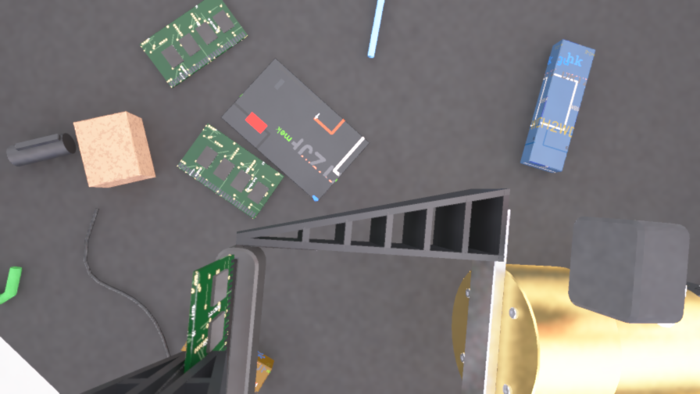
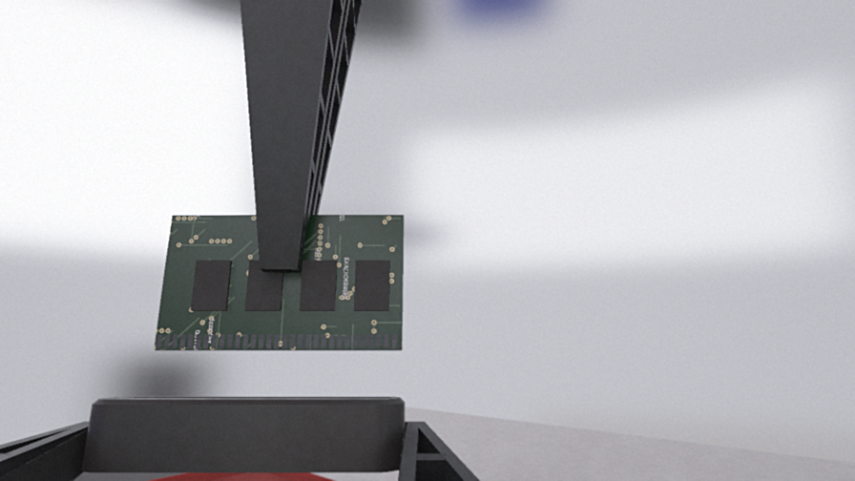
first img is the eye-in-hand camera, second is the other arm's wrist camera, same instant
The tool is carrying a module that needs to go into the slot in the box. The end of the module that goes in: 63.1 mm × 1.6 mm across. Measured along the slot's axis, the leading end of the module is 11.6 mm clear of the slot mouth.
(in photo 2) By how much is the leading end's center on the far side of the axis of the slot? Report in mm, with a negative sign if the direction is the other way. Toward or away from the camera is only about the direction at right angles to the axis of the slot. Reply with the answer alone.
-4.0

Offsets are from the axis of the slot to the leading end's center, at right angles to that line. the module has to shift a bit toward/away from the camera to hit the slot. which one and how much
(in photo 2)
away, 4.0 mm

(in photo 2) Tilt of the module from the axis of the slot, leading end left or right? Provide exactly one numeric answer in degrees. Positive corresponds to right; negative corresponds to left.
0

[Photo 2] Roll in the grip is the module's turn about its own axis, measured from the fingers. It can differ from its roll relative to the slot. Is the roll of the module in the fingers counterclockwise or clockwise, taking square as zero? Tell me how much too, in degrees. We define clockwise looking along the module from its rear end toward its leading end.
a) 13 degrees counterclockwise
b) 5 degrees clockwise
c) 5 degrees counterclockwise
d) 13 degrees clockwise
b

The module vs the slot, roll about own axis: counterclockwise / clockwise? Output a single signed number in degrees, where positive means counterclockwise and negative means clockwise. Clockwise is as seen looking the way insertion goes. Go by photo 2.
0
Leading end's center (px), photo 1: x=224, y=342
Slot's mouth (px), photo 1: x=225, y=343
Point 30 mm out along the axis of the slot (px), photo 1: x=196, y=376
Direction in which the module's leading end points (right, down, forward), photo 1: [-0.01, 0.01, 1.00]
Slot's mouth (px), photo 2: x=261, y=397
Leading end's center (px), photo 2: x=278, y=350
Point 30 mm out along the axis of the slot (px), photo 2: x=270, y=281
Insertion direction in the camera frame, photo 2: [0.00, 0.97, -0.25]
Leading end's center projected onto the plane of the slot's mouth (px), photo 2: x=275, y=398
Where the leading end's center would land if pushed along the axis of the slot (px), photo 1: x=233, y=332

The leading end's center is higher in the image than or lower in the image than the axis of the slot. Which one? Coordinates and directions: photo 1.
Higher

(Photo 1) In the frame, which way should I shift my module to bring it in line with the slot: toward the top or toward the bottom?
bottom

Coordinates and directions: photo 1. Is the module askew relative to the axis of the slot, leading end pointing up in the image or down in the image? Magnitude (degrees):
0 degrees

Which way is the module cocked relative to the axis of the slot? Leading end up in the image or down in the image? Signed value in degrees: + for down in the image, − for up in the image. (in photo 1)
0
